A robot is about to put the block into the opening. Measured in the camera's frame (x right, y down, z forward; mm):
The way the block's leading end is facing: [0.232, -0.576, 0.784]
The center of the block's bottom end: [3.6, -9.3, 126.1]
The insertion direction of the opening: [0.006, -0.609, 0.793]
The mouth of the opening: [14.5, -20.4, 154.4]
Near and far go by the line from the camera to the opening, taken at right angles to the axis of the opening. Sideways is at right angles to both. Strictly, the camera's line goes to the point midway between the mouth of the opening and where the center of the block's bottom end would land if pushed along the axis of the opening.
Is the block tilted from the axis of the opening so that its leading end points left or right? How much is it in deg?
right, 12.9°
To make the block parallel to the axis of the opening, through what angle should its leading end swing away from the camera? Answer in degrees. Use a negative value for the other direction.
-2.7
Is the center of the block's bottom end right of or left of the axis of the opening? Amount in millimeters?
left, 9.7 mm
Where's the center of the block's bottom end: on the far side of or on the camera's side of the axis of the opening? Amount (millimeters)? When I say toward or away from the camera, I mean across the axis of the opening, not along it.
camera's side, 9.6 mm
